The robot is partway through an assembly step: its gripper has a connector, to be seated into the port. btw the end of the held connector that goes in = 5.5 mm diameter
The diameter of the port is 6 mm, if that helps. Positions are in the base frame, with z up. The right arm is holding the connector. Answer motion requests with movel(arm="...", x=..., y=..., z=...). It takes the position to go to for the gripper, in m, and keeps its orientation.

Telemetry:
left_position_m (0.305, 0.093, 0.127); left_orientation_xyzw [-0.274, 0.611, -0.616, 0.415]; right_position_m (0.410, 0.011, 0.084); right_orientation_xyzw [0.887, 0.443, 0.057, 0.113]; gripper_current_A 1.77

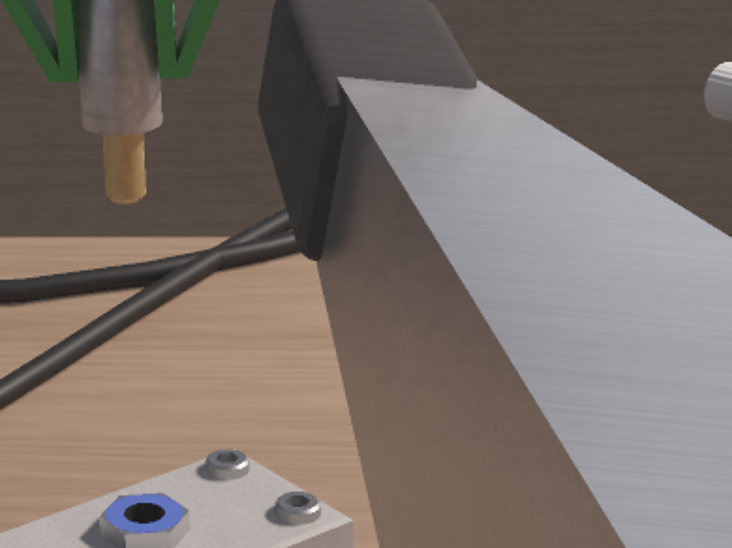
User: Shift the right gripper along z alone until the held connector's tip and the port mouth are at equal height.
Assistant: movel(arm="right", x=0.410, y=0.011, z=0.036)
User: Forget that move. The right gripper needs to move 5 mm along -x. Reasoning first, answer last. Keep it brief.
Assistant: Now at (0.410, 0.011, 0.084)
Move by (-0.005, 0.000, 0.000)
x: 0.410 - 0.005 = 0.405
y: 0.011 + 0.000 = 0.011
z: 0.084 + 0.000 = 0.084
=> movel(arm="right", x=0.405, y=0.011, z=0.084)
